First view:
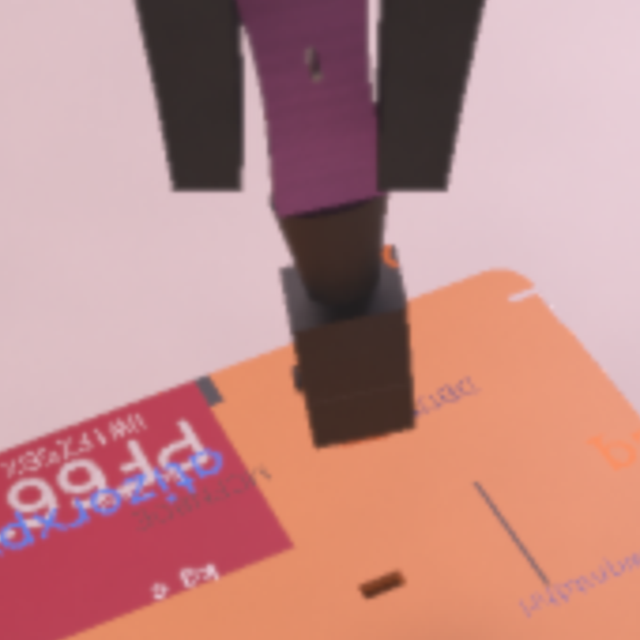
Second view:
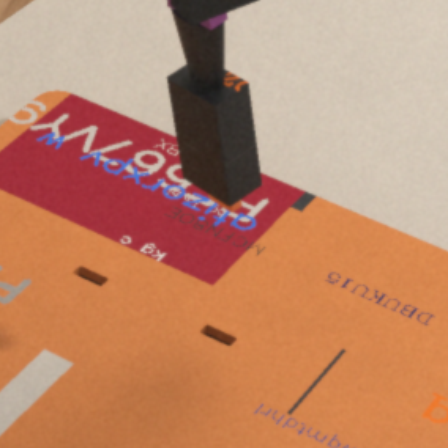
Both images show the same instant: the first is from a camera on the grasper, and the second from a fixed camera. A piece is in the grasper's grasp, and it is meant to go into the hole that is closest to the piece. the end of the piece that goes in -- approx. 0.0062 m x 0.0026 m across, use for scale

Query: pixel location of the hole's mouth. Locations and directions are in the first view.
(382, 584)
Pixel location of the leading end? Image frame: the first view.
(363, 433)
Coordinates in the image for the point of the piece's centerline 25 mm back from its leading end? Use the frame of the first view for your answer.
(344, 299)
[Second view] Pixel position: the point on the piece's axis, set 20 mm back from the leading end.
(212, 112)
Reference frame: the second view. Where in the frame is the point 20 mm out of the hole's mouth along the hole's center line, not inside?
(229, 248)
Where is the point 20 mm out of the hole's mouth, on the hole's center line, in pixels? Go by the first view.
(382, 483)
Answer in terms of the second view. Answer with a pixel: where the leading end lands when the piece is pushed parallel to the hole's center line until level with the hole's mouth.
(209, 328)
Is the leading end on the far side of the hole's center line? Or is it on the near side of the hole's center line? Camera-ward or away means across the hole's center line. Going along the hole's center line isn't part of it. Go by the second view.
far side
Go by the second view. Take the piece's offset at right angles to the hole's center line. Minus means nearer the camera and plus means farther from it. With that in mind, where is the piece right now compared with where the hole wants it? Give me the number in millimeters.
+1.5 mm
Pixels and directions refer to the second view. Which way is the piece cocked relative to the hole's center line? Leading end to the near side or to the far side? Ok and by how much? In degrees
5 deg to the far side
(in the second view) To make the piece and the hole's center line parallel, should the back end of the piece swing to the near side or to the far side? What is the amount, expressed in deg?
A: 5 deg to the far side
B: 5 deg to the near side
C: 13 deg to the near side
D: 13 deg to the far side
A
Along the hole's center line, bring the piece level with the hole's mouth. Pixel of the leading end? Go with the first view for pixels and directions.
(366, 587)
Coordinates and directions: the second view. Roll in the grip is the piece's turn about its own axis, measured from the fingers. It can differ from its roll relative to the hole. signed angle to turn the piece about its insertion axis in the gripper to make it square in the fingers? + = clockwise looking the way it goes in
+9°
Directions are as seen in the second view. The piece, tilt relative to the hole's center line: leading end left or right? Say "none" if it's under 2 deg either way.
right
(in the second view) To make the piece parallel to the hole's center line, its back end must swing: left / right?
right
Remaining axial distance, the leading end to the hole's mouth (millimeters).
28.9 mm
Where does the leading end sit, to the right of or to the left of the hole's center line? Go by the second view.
left
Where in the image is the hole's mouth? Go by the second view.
(218, 335)
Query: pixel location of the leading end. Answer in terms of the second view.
(225, 202)
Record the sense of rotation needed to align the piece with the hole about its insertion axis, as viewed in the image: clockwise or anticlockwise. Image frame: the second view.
anticlockwise
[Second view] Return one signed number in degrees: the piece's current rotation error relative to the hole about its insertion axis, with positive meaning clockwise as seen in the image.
17
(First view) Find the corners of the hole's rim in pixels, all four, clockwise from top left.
(356, 586), (398, 569), (408, 583), (366, 600)
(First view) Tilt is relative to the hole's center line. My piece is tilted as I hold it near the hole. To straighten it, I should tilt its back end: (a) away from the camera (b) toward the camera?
a
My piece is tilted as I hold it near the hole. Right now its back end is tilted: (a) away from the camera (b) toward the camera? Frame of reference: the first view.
b
